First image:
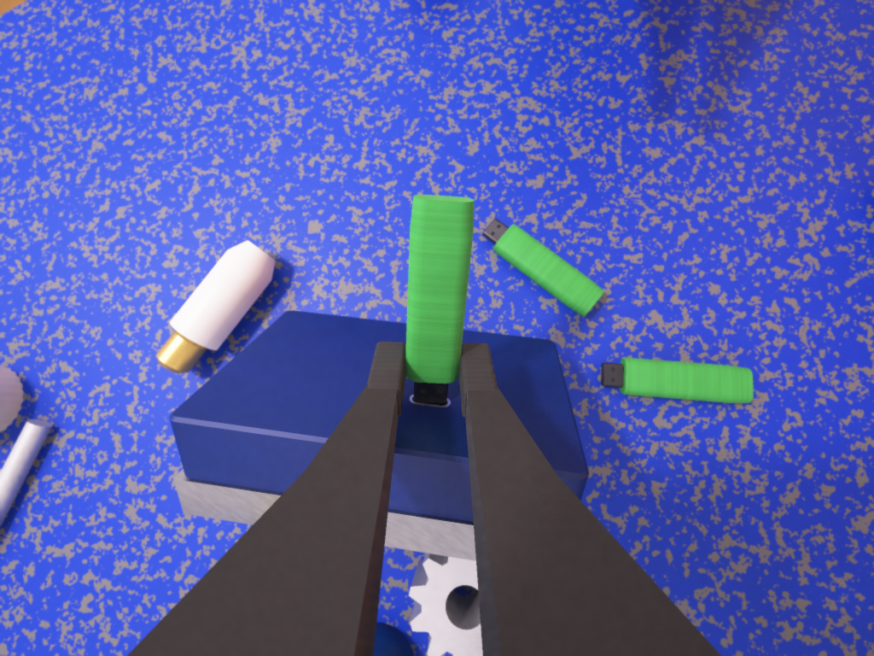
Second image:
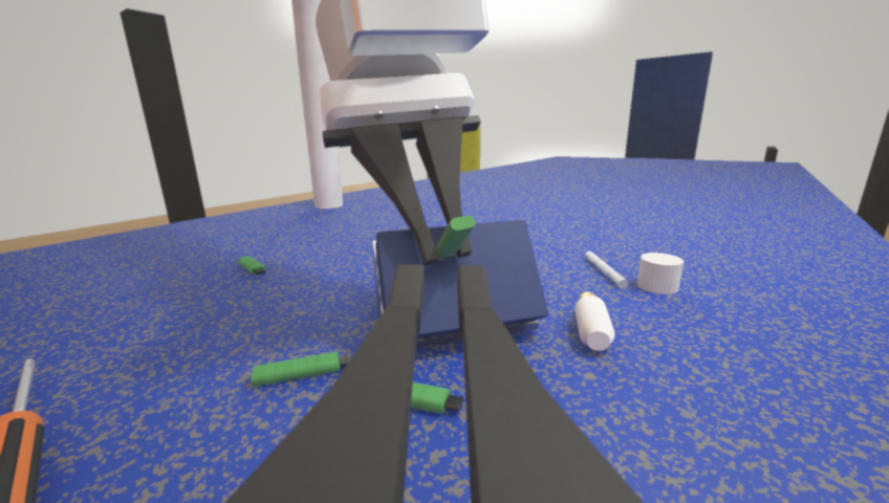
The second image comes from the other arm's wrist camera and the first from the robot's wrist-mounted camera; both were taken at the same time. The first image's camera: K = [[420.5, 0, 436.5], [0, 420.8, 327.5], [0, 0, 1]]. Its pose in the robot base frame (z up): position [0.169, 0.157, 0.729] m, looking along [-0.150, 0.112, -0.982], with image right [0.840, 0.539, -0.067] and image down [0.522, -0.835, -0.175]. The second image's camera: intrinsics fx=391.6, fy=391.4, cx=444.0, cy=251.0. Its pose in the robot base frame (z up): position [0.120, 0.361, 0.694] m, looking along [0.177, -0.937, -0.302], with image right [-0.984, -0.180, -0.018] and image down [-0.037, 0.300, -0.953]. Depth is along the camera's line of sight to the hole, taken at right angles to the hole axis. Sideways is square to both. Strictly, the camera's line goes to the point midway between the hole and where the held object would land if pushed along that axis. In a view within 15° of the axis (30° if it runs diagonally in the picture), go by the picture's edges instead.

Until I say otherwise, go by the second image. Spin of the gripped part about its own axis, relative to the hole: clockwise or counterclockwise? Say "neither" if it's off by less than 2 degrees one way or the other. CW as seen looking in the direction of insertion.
Counterclockwise

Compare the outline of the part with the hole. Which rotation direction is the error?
Counterclockwise

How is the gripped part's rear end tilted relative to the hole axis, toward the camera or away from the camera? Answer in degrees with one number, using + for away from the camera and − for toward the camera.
0.0
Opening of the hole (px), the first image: [429, 400]
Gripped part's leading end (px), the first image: [430, 399]
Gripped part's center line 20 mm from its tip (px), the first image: [435, 327]
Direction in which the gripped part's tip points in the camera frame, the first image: [-0.06, 0.89, 0.44]
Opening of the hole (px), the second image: [442, 256]
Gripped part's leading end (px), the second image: [442, 256]
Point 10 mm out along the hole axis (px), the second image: [445, 250]
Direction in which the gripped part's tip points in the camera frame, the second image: [-0.20, 0.33, 0.92]
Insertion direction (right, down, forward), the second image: [-0.20, 0.33, 0.92]
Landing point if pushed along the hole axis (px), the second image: [442, 256]
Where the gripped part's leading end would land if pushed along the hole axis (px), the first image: [430, 400]
